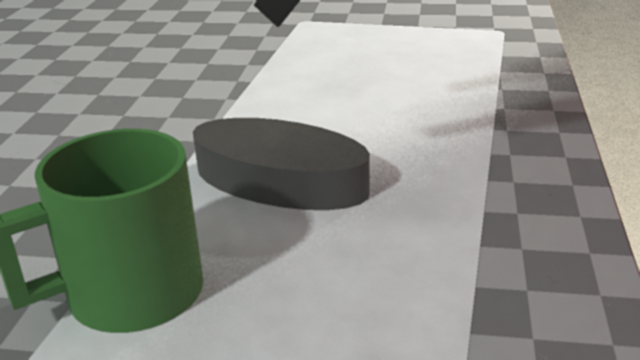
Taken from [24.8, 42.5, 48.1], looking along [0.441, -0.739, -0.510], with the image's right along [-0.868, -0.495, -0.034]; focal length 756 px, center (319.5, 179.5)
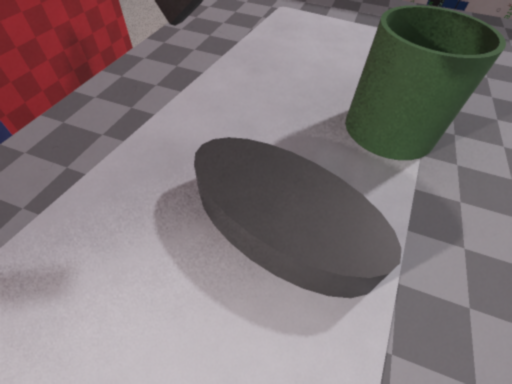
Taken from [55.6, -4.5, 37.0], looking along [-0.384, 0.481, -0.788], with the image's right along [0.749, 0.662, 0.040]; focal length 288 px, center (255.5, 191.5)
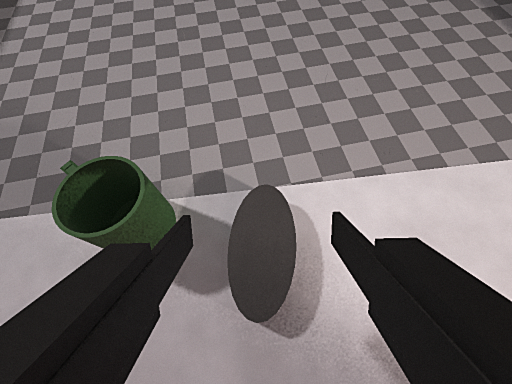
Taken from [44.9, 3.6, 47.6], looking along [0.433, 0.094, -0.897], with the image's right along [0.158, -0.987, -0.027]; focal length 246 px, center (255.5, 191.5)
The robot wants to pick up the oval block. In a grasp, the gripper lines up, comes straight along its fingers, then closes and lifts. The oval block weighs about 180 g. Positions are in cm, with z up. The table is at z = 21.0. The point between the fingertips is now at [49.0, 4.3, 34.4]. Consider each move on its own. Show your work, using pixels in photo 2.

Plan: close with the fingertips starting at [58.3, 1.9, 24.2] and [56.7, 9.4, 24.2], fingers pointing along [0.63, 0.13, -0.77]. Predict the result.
Open fingertips: [391, 326] and [424, 200]
Their height above the table: 3.2 cm
Way in: clear.
The fingers overlap it by 0.5 cm from their tips.
They meet a corner or a slope.
That's too steep for friction to hold.
Answer: It slips out as the fingers close.

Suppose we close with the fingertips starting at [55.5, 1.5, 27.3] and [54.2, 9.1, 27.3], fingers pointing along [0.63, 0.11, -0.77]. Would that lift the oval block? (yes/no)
Open fingertips: [352, 259] and [404, 141]
Their height above the table: 6.3 cm
Way in: clear.
Between the pads: nothing. They close 3.6 cm short of it.
Answer: no

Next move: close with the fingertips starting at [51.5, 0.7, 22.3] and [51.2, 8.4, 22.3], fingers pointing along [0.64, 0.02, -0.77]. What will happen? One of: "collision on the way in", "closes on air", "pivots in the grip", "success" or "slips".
Open fingertips: [252, 262] and [325, 181]
Their height above the table: 1.3 cm
Way in: clear.
The fingers overlap it by 3.0 cm from their tips.
Width at the pads: 6.5 cm
Once gripped, the pads press on it head-on.
Weight: about 180 g
Center of mass: [284, 210]
The pads can hold that.
Answer: success

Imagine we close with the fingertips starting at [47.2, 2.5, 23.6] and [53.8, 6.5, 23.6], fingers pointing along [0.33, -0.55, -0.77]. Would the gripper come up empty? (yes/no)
Open fingertips: [219, 187] and [349, 209]
Their height above the table: 2.6 cm
Way in: a finger hits the oval block at [223, 165].
Answer: yes
